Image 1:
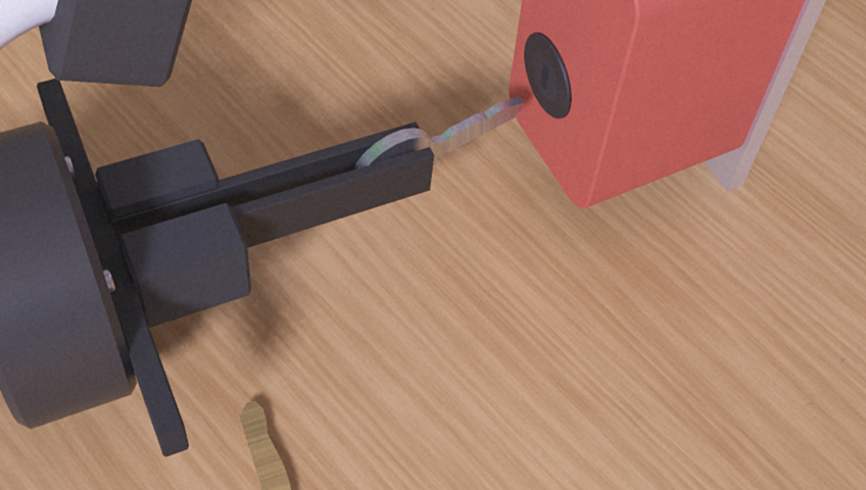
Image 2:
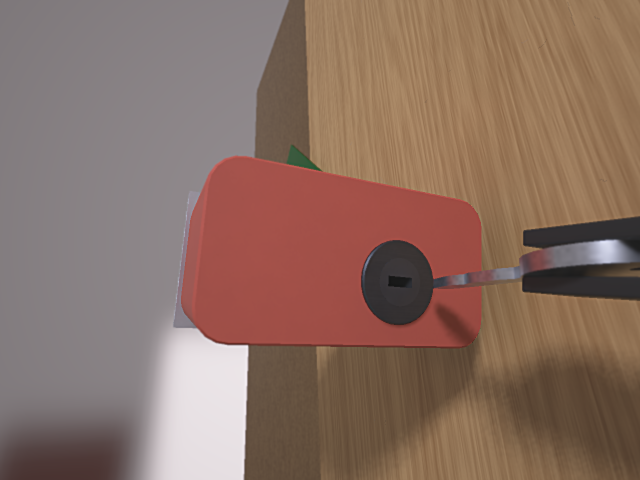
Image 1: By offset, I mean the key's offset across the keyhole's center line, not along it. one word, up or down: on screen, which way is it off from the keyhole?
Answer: down

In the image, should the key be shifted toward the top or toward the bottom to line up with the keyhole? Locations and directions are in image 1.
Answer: Toward the top

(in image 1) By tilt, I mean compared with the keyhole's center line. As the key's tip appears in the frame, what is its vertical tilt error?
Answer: Tip tilted up

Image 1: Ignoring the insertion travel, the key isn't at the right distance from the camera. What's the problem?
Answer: It's too far from the camera.

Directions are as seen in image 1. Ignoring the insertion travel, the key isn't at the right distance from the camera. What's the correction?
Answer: Bring it closer to the camera.
